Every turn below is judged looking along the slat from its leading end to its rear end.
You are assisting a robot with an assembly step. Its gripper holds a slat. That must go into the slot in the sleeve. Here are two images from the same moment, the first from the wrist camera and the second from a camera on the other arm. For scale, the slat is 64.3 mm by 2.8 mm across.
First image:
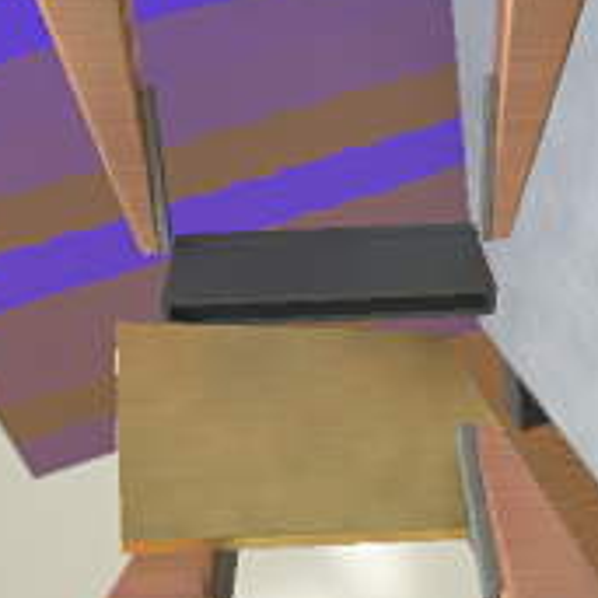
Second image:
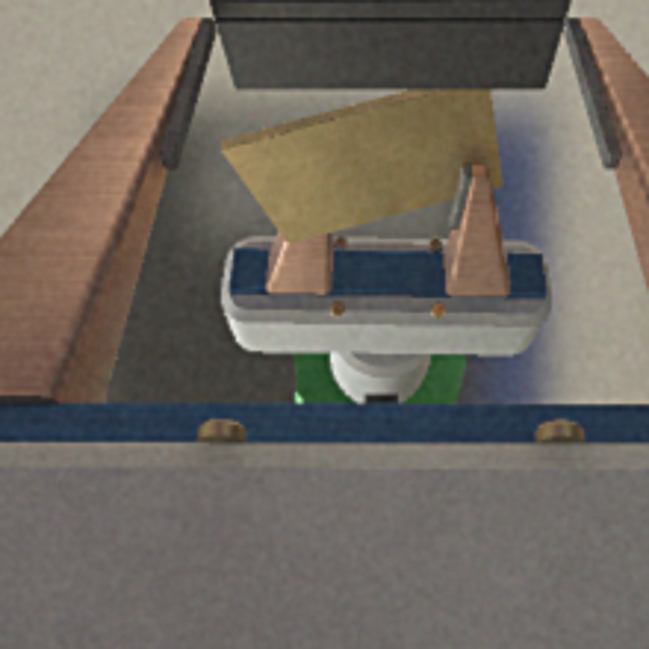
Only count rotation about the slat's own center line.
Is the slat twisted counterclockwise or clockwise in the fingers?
Counterclockwise

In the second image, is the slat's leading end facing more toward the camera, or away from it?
Toward
